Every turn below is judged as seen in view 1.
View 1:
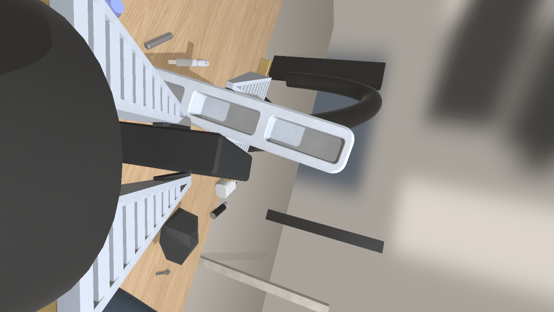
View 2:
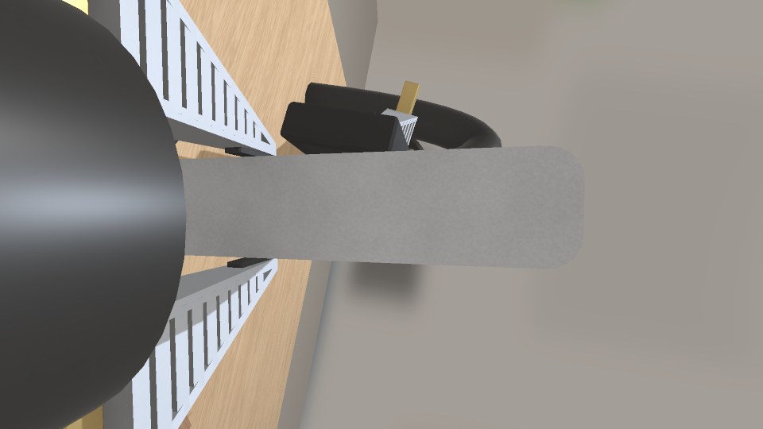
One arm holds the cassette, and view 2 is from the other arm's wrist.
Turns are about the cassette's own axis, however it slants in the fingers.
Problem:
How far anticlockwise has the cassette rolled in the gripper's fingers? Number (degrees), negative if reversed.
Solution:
-7
